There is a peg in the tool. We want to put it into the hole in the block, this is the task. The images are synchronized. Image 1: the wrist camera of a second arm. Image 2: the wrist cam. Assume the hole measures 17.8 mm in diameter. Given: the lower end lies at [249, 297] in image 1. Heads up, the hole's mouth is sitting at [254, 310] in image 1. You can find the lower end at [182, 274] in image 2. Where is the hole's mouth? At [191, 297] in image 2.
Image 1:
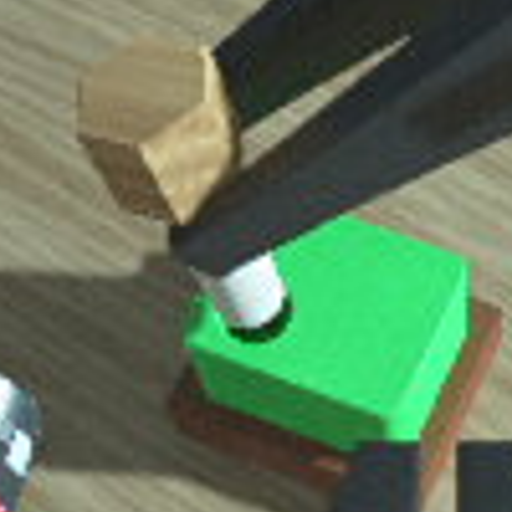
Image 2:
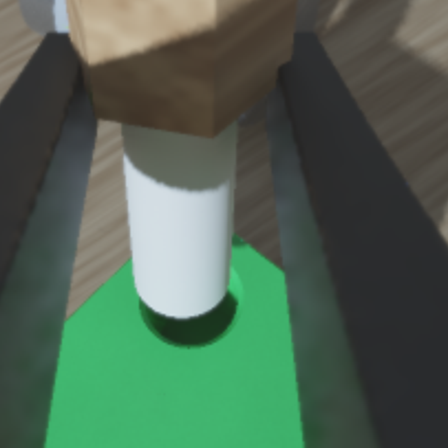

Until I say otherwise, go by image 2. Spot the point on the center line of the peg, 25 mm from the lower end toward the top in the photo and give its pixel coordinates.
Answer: [180, 190]
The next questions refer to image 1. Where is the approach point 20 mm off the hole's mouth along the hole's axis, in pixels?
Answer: [243, 270]
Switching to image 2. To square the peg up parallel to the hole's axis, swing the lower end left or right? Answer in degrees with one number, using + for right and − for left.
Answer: 4.5
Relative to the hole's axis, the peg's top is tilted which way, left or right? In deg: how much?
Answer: right, 4.5°
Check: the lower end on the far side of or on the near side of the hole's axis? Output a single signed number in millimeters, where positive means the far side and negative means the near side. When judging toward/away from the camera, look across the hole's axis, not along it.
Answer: 0.6
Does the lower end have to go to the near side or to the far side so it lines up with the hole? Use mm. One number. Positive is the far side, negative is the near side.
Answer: -0.6
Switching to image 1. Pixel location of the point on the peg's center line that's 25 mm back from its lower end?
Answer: [220, 243]
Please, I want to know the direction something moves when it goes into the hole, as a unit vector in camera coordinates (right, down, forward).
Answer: [0.00, 0.35, 0.94]
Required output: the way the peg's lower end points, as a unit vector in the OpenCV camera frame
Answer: [0.13, 0.37, 0.92]
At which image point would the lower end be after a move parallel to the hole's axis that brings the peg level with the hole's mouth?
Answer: [253, 314]
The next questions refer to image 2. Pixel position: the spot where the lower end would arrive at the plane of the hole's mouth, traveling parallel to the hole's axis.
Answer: [185, 295]
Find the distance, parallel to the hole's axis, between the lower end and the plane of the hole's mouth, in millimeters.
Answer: 9.0 mm
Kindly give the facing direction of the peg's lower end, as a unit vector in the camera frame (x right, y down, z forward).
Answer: [0.00, 0.70, 0.71]
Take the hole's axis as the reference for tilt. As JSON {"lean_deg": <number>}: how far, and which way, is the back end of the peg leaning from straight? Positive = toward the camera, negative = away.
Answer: {"lean_deg": -6.2}
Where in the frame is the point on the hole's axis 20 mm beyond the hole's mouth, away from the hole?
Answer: [183, 248]
